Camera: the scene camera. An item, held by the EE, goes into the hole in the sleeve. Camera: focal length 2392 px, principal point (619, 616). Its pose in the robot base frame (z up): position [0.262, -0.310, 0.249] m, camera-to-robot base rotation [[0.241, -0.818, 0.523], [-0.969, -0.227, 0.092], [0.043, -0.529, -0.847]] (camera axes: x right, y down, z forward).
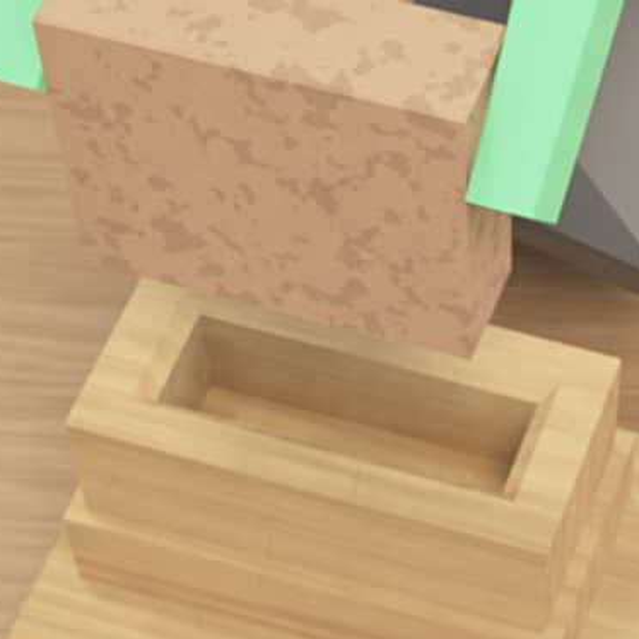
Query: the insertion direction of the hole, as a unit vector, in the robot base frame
[0.00, 0.00, -1.00]
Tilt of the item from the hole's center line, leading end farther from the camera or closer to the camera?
Closer
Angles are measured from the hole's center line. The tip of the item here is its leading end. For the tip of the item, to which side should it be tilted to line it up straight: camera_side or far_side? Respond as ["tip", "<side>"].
["tip", "far_side"]
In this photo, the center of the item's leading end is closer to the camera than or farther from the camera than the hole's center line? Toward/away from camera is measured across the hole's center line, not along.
Closer
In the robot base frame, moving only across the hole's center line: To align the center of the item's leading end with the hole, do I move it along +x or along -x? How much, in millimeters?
+x, 8 mm
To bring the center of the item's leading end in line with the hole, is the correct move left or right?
Right
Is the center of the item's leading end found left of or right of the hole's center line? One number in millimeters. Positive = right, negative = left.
-4
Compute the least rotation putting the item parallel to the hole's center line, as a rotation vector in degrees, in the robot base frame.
[1, -1, 0]
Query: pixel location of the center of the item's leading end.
(299, 268)
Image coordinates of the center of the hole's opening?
(346, 391)
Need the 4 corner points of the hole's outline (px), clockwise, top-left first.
(197, 302), (538, 392), (502, 483), (153, 390)
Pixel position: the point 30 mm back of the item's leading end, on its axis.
(272, 39)
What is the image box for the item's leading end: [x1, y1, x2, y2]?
[86, 178, 511, 362]
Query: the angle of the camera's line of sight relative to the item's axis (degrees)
42.0°
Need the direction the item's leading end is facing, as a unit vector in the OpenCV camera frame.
[-0.03, 0.55, 0.83]
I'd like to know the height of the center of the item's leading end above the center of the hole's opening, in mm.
30 mm
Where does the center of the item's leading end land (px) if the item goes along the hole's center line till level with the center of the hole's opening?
(318, 448)
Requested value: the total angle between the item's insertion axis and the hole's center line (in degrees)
1.6°
